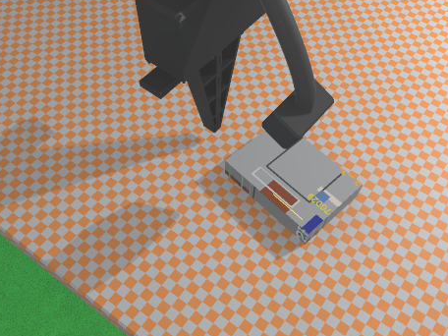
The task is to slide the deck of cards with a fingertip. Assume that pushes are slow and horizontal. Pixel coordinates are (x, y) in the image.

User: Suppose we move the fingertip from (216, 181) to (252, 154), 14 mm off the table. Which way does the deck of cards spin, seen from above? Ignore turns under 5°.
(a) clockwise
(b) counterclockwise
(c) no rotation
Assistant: a
